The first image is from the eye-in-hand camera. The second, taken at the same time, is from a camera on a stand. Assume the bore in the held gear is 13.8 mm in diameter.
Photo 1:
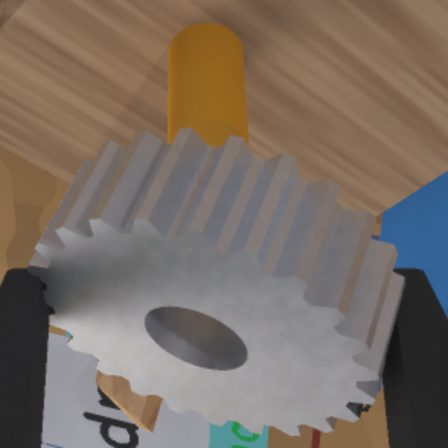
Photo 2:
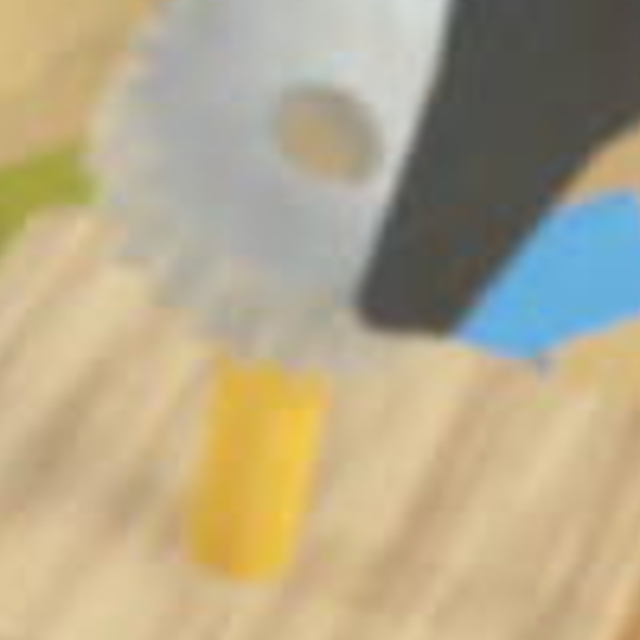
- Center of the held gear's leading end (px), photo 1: (231, 252)
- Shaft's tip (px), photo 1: (208, 150)
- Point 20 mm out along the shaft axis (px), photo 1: (211, 253)
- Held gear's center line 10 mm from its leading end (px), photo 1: (206, 312)
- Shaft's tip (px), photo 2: (270, 380)
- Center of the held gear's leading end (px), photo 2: (280, 209)
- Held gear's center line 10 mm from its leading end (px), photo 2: (313, 156)
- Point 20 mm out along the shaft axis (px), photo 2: (301, 231)
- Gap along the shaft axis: 21.2 mm
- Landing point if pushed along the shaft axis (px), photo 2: (247, 367)
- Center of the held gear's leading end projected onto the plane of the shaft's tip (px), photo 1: (226, 142)
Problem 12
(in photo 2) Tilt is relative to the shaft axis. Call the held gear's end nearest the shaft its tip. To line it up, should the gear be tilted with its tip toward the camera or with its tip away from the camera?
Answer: Tilt it 16° with its tip toward the camera.
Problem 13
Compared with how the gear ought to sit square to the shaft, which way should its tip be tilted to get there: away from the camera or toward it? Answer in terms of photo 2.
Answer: Toward it
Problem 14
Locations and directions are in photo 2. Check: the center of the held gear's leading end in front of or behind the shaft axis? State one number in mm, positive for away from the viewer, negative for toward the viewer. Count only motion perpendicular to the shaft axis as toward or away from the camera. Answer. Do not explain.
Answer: 1.5
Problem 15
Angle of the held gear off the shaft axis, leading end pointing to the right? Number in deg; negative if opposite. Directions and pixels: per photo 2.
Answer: -13
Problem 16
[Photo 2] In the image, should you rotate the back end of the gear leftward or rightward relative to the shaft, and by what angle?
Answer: Leftward, 13°
